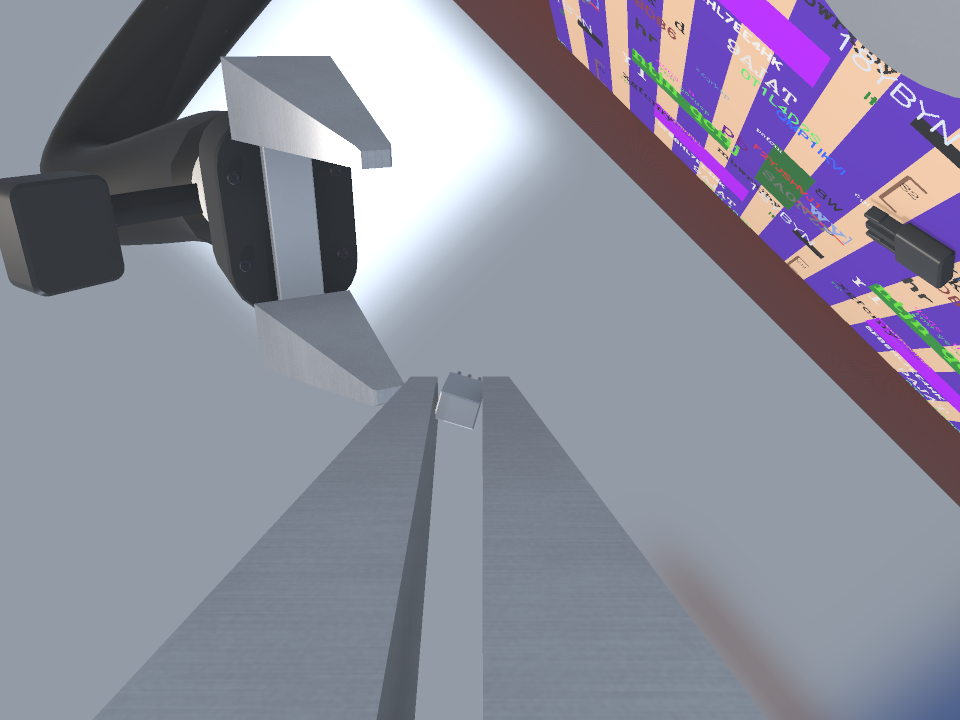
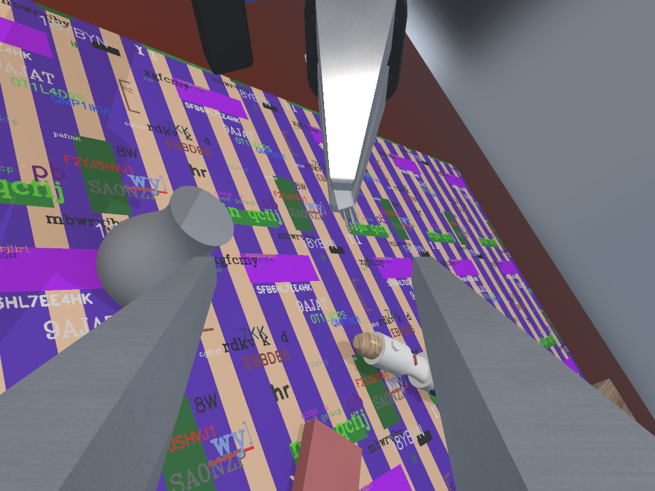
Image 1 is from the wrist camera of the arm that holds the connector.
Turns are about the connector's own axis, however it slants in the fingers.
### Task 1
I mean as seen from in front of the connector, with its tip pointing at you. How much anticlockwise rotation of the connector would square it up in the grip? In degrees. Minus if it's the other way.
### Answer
-16

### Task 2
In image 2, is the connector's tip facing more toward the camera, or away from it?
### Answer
Toward
